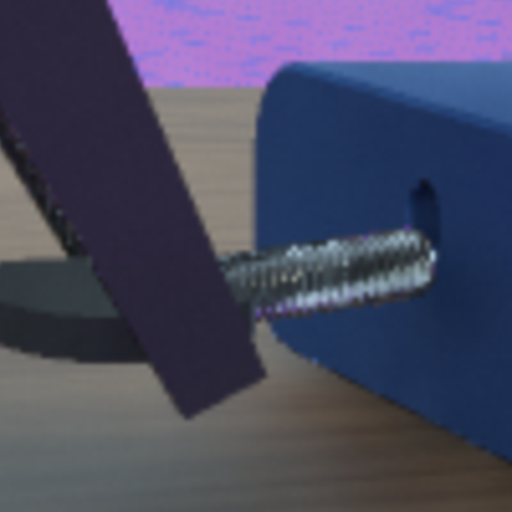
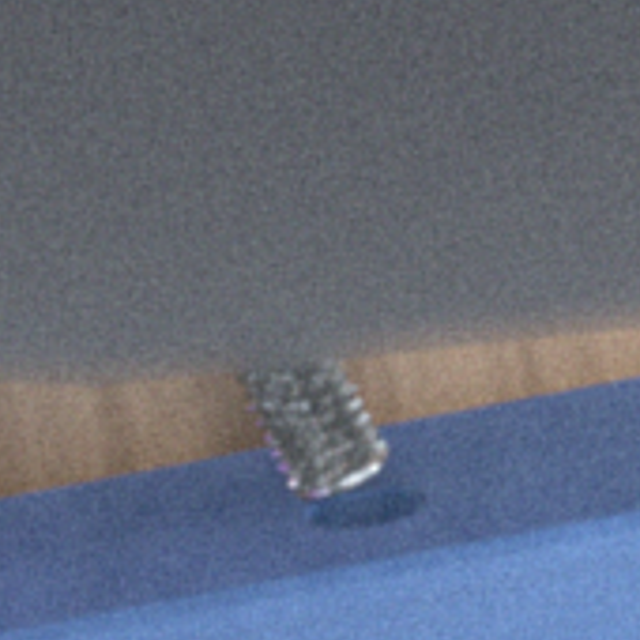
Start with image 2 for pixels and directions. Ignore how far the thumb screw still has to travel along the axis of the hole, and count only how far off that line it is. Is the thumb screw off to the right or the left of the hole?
It's off to the left.
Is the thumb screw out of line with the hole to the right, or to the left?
left
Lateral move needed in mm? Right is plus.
1 mm
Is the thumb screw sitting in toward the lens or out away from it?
out
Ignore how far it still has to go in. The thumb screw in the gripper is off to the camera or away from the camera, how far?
Away from the camera, 4 mm.
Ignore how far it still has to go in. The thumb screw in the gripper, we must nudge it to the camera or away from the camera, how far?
To the camera, 4 mm.
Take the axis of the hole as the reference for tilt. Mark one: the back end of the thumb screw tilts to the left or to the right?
left
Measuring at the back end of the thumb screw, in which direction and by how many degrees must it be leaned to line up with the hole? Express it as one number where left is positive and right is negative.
-17°
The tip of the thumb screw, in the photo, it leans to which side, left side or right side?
right
